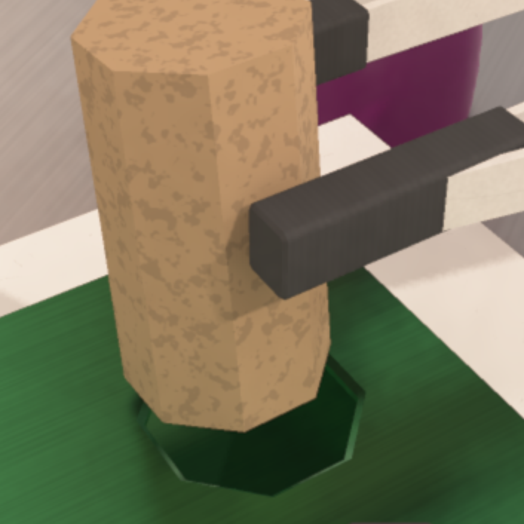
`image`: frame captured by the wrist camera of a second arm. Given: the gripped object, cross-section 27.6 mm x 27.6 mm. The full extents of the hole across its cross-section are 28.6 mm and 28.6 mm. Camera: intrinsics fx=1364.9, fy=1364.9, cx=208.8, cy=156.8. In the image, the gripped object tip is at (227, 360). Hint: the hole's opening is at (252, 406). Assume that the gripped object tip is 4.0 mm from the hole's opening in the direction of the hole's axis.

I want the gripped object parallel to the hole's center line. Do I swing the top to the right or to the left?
Right
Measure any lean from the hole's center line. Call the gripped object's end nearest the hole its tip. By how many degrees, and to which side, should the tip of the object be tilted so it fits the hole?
4° to the left
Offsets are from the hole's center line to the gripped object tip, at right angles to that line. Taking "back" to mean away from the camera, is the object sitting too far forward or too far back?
too far back
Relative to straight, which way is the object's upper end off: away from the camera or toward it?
Its upper end is off away from the camera.
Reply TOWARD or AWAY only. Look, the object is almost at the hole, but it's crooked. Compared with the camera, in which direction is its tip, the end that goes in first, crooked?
TOWARD
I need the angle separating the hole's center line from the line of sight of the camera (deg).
43°
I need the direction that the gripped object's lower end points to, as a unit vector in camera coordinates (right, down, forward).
[0.09, 0.85, 0.52]
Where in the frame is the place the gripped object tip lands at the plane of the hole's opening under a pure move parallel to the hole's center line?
(228, 380)
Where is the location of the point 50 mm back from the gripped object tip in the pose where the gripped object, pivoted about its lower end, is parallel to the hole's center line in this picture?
(221, 66)
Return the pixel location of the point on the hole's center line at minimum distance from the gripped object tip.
(252, 386)
